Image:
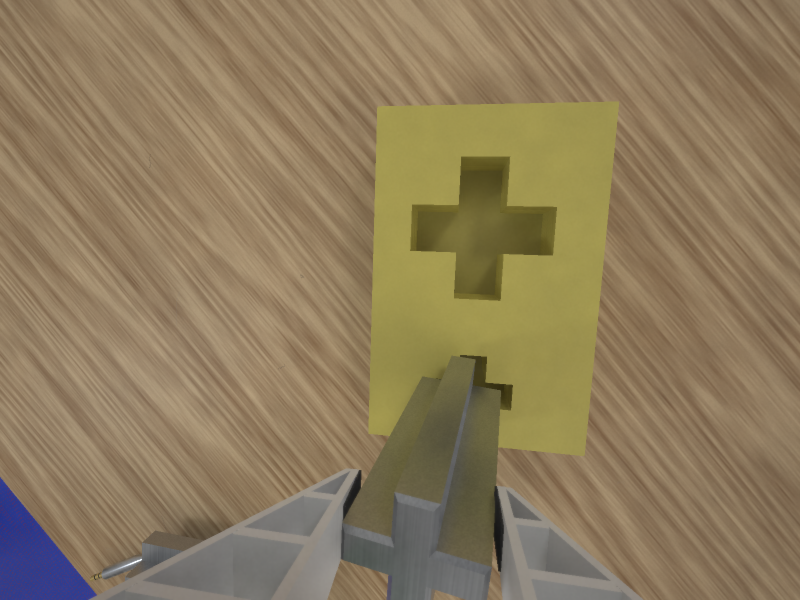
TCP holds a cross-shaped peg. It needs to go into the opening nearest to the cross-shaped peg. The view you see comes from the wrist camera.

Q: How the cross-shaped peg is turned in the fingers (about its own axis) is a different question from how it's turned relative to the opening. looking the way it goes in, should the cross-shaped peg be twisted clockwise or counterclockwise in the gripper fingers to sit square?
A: counterclockwise

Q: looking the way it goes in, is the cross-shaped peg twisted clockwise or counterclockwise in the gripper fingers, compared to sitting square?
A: clockwise

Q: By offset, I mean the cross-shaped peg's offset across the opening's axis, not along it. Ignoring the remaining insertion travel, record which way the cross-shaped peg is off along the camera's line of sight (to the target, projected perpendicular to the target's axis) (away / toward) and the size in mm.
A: Toward, 3 mm

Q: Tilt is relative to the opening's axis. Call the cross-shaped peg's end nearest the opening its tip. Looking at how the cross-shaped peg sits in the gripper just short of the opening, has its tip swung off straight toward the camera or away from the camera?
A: Its tip has swung 5° toward the camera.

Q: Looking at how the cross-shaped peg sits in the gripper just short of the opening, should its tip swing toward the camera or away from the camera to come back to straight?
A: Its tip should swing 5° away from the camera.

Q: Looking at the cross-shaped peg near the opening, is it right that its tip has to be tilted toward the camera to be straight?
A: No

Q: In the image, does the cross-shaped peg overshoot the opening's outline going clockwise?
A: Yes.

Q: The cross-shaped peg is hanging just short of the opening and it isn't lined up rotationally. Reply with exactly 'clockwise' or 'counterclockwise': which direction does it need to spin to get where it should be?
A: counterclockwise

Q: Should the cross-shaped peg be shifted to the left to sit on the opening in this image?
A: No

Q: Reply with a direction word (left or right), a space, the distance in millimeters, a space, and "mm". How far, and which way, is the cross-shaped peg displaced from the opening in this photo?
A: left 5 mm

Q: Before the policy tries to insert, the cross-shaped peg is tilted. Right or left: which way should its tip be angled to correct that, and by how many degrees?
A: Left, 8 degrees

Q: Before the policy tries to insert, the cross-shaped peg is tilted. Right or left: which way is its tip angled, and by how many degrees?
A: Right, 8 degrees

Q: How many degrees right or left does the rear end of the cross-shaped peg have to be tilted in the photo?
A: 8° right.
